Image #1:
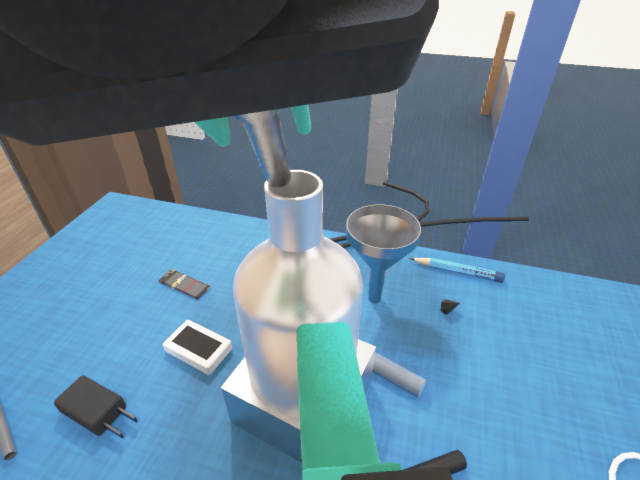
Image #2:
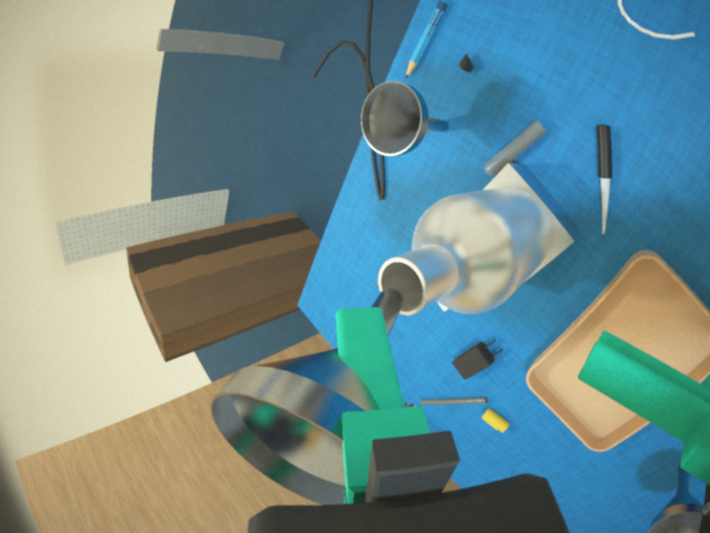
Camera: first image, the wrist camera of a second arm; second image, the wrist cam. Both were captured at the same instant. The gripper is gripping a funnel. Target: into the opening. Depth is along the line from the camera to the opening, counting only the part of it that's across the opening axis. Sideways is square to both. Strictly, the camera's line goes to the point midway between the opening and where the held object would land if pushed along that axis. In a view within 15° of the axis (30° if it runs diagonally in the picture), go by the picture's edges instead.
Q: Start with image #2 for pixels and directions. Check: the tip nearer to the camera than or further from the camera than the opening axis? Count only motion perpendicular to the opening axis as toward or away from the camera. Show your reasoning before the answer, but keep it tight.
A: Image #2: tip at [391, 299], opening at [401, 287]
Image #1: tip at [278, 177], opening at [293, 183]
Let g be the gap along the axis, d the offset away from image #2's camera, and s the offset downward in image #2
s ≈ 3.0 mm
In image #2 it looks 6.5 mm out along the axis: 0.66 g + 0.75 d - 0.01 s = 6.5
In image #1 it looks -6.7 mm across the axis (right is positive): -0.71 d - 0.7 s = -6.7
Solving: g = 2.5 mm, d = 6.5 mm
Answer: further

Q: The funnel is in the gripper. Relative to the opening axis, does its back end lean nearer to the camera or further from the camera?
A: nearer

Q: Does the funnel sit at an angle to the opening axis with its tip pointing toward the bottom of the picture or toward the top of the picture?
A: up

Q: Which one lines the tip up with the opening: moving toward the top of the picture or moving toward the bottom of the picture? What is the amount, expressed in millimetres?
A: up, 3.0 mm
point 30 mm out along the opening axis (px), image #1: [290, 122]
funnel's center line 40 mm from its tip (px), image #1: [259, 113]
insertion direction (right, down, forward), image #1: [0.00, 0.78, 0.63]
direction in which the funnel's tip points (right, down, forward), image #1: [0.10, 0.48, 0.87]
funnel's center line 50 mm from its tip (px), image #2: [348, 376]
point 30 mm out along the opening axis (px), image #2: [355, 309]
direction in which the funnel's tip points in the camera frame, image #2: [0.38, -0.46, 0.80]
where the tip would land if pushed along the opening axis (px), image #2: [394, 297]
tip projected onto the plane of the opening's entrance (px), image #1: [279, 181]
